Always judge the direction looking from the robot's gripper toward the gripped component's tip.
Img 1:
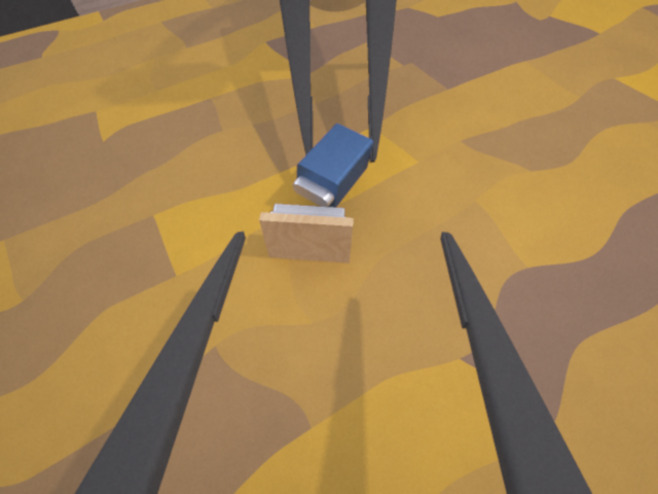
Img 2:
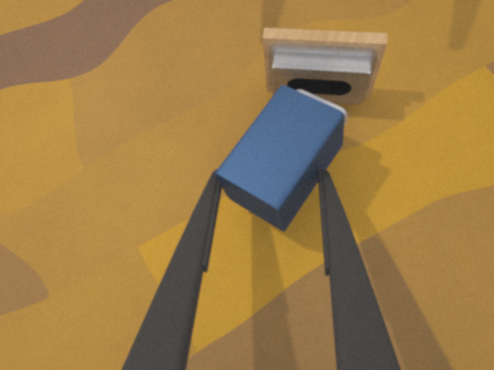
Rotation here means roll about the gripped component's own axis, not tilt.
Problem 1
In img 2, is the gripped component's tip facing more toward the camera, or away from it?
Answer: away
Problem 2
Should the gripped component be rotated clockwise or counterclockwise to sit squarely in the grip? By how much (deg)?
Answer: clockwise, 6 degrees
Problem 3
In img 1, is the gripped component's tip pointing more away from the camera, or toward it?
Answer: toward
